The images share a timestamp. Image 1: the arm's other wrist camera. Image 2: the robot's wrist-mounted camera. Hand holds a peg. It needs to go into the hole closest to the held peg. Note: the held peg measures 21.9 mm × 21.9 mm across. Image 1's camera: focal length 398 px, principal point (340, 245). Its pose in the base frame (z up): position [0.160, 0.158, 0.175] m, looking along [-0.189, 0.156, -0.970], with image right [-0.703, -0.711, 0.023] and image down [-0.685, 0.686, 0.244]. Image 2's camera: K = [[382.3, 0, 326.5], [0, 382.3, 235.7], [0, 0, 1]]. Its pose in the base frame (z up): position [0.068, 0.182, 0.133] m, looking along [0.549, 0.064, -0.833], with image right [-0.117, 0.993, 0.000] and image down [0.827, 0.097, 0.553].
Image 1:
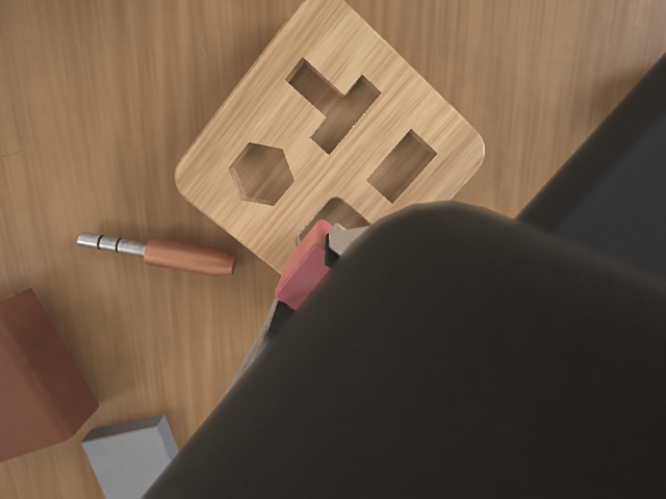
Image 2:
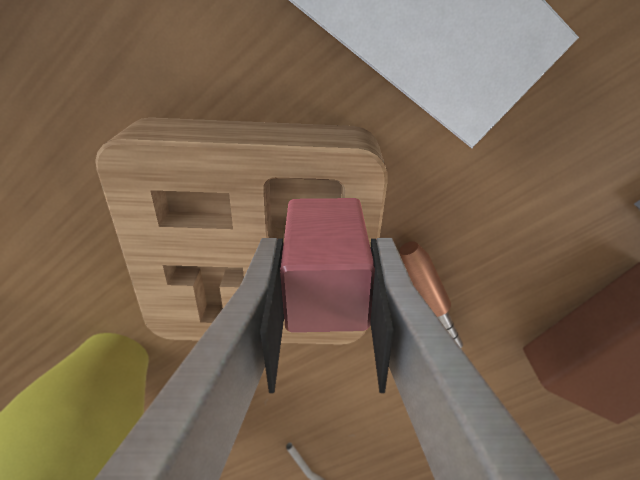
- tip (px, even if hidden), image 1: (326, 256)
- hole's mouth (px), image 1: (337, 238)
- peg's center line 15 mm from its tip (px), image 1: (325, 269)
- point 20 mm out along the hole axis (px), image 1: (338, 252)
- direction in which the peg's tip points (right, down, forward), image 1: [-0.01, -0.27, 0.96]
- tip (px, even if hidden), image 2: (324, 227)
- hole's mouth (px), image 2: (304, 214)
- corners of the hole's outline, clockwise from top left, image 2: (264, 178), (344, 181), (339, 246), (268, 243)
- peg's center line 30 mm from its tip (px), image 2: (327, 291)
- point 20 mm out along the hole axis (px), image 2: (300, 249)
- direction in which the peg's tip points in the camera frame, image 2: [-0.03, -0.55, 0.84]
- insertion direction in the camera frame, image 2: [0.00, -0.55, 0.83]
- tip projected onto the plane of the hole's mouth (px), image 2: (324, 215)
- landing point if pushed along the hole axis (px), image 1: (326, 251)
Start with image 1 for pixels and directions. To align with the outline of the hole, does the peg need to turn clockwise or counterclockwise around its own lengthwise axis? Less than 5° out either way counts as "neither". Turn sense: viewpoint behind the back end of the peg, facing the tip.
neither
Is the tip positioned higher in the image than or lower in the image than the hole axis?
lower
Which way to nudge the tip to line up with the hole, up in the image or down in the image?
up
